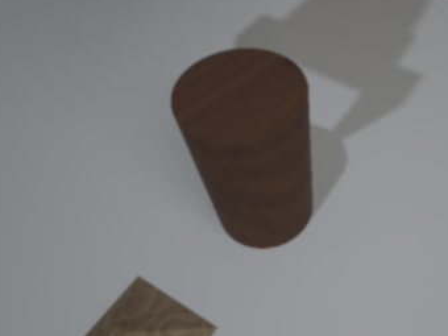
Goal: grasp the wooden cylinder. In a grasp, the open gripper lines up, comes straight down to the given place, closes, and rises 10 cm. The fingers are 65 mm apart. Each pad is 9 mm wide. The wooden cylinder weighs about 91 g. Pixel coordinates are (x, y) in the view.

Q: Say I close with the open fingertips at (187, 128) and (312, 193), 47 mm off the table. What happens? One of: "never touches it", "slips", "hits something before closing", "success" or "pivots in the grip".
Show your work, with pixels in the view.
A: Way in: clear.
The fingers overlap it by 33 mm from their tips.
Width at the pads: 48 mm
Once gripped, the pads press on it about 5° from head-on.
Weight: about 91 g
Center of mass: (255, 159), 6 mm horizontally from the middle of where it's gripped
The pads can hold that.
Answer: success
